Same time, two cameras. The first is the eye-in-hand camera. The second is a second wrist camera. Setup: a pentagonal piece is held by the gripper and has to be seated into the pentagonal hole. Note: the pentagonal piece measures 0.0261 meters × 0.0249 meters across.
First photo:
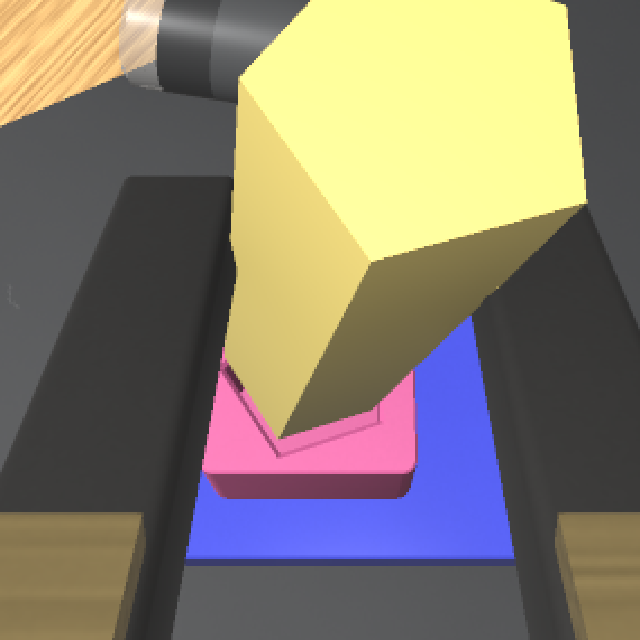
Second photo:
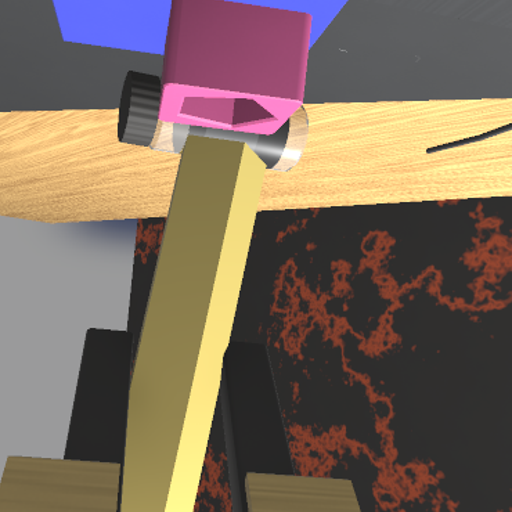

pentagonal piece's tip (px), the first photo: [306, 359]
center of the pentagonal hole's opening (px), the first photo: [309, 368]
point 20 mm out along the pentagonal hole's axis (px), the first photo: [305, 332]
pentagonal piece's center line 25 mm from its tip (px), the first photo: [321, 326]
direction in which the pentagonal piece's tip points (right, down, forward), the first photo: [-0.13, 0.43, 0.89]
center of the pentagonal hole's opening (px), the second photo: [224, 112]
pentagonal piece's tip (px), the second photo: [221, 153]
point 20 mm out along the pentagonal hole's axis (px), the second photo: [217, 180]
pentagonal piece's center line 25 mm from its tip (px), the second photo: [203, 236]
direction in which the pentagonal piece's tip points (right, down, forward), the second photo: [0.21, -0.97, 0.09]
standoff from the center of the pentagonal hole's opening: 12.6 mm
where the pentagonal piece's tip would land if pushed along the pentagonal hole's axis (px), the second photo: [225, 110]
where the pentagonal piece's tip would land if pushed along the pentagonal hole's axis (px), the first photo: [308, 380]
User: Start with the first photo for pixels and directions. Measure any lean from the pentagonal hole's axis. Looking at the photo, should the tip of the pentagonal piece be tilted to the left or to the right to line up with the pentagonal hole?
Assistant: To the right.
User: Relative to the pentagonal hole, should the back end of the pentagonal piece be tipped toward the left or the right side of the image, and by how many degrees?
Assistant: Toward the left side, 6 degrees
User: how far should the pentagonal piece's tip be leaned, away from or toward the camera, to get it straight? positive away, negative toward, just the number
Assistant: -7°
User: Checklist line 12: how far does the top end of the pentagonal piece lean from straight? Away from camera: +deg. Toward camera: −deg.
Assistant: -7°
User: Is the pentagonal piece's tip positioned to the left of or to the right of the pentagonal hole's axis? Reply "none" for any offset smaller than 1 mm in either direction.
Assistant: none
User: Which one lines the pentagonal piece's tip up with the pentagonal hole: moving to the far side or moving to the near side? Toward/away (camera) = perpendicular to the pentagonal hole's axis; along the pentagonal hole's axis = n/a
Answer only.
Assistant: far side
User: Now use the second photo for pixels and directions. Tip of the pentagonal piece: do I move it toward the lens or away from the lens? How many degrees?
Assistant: Toward the lens, 7°
